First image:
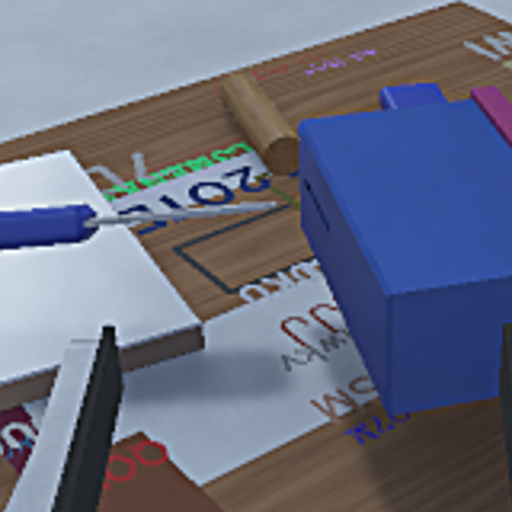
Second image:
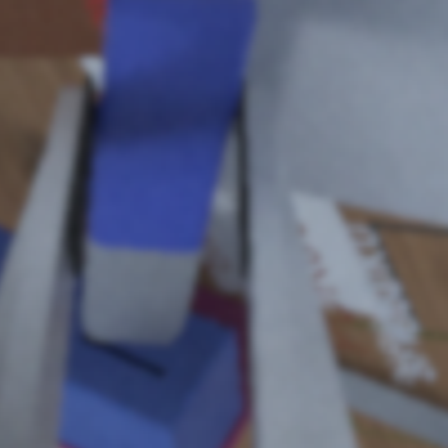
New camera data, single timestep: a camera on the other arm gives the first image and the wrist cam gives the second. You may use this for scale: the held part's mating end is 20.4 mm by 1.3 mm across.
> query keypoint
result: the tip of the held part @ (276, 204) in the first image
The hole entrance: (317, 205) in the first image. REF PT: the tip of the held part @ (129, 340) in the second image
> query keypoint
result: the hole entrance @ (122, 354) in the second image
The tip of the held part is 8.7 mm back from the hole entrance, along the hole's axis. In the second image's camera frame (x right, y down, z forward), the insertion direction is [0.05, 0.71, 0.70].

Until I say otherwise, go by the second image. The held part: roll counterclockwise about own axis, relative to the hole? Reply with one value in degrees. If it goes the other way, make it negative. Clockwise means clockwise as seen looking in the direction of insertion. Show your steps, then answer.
Across its tip, its midline runs from (91, 337) to (167, 342)
Matched to the hole, that would run from (97, 321) to (162, 358)
So it's rolled about 28° counterclockwise
So: 28
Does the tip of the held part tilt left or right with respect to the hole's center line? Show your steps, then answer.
Tip at (129, 340)
50 mm back along its center line: (150, 208)
If it were straight, that would be at (93, 199)
The difference has a component of 51.9 px right
At about 5.81 px/mm, that's 51.9 / 5.81 = 8.9 mm
Its rear end leans asin(8.9 / 50) = 10° that way, so its tip points left
So: Left
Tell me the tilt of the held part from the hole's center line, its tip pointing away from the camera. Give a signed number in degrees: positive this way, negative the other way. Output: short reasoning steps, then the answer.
Tip at (129, 340)
50 mm back along its center line: (150, 208)
If it were straight, that would be at (93, 199)
The difference has a component of 19.8 px closer to the camera
At about 4.63 px/mm, that's 19.8 / 4.63 = 4.3 mm
Its rear end leans asin(4.3 / 50) = 5° that way, so its tip points farther from the camera
So: 5
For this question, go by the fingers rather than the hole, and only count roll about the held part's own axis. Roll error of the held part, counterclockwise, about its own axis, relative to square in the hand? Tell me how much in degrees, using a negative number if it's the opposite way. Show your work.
Across its tip, its midline runs from (91, 337) to (167, 342)
Square in the fingers, that would run from (91, 337) to (167, 343)
So it's rolled about 0°
So: 0
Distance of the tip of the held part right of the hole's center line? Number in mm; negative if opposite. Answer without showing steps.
2.3
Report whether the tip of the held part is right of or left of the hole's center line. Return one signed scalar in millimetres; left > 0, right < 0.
-2.3
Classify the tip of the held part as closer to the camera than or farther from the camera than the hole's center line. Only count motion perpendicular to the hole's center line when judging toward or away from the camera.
Closer
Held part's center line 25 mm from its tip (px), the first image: (163, 215)
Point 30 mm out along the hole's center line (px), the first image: (183, 223)
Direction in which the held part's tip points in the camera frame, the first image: [0.99, -0.10, 0.05]
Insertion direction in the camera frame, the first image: [0.96, -0.15, 0.24]
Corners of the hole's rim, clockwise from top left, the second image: (84, 331), (168, 370), (162, 379), (78, 339)
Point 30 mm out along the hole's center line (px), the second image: (102, 282)
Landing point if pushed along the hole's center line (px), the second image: (134, 359)
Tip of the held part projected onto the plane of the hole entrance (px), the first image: (314, 199)
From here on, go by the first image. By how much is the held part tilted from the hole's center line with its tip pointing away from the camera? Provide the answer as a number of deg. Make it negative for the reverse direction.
-11
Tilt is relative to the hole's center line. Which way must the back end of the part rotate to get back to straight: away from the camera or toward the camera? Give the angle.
Toward the camera, 11°
